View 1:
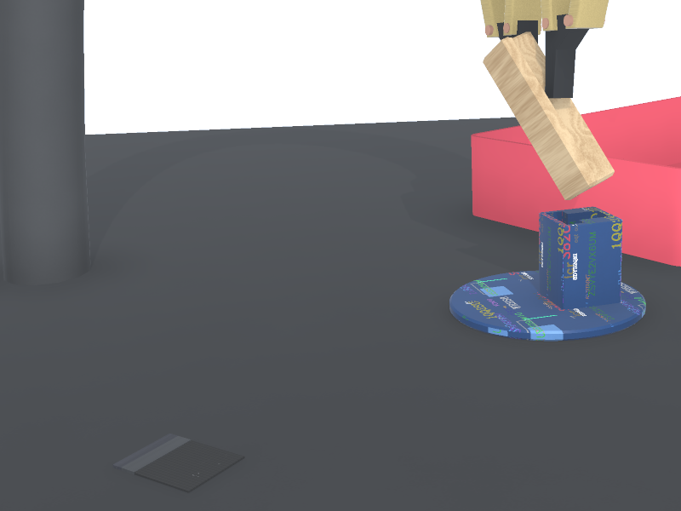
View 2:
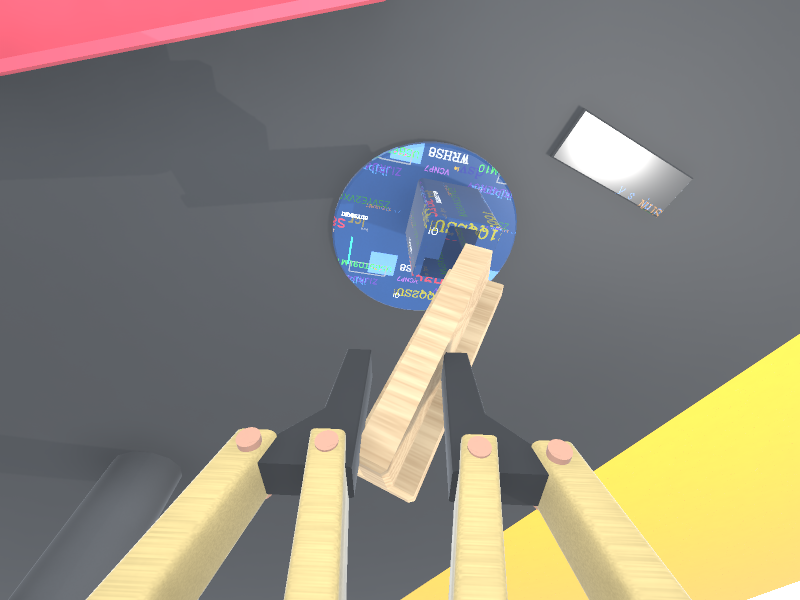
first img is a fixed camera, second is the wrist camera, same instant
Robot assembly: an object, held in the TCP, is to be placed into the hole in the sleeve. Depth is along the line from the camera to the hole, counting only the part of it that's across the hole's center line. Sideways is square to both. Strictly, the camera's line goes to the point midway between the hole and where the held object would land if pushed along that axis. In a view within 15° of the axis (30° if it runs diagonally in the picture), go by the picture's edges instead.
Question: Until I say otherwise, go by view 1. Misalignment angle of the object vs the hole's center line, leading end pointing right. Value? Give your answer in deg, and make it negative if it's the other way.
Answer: +30.8

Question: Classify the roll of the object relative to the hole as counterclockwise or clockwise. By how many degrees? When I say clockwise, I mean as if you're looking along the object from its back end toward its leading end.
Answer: counterclockwise, 13.7 degrees

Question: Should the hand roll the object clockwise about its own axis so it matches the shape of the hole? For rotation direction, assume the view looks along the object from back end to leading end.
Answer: yes

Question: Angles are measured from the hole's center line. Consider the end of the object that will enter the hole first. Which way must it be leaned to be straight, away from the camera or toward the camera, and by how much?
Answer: Away from the camera, 15.0°

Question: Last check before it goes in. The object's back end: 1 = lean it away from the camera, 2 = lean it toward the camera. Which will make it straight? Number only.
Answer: 2

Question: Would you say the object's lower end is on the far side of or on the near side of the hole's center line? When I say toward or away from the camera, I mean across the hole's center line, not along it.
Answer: near side

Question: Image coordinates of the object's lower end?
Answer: (594, 185)

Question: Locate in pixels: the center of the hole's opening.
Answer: (579, 216)

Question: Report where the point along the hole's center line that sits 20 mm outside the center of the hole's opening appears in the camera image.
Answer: (580, 170)

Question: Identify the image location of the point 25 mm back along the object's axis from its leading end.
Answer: (564, 135)

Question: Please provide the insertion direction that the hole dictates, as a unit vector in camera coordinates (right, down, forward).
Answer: [0.05, 0.96, 0.28]

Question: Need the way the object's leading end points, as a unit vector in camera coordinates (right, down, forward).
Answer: [0.49, 0.86, -0.10]

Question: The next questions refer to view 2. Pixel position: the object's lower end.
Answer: (478, 265)

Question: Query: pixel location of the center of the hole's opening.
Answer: (455, 255)

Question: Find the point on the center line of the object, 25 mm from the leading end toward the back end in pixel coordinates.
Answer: (449, 322)

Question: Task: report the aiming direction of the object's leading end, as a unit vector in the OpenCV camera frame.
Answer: [0.44, -0.72, 0.54]

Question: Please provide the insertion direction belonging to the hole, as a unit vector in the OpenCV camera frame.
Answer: [-0.06, -0.59, 0.80]

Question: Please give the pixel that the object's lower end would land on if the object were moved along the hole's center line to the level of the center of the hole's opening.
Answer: (469, 245)

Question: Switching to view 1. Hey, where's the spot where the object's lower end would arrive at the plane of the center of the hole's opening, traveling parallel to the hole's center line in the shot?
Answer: (593, 216)

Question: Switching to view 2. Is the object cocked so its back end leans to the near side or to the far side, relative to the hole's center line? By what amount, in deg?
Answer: far side, 3.7 degrees

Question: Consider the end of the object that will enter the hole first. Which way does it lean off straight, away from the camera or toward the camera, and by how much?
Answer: Toward the camera, 3.7°

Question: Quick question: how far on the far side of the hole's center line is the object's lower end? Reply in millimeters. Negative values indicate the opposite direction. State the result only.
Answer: -1.6

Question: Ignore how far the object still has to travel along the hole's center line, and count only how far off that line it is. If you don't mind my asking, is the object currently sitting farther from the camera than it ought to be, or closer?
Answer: closer

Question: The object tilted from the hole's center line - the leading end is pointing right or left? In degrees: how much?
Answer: right, 33.7 degrees

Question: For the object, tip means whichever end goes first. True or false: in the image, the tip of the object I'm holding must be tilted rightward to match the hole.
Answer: False

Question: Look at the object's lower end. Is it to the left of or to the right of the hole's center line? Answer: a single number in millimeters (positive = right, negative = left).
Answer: +5.9

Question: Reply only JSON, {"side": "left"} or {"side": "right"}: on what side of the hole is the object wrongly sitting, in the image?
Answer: {"side": "right"}
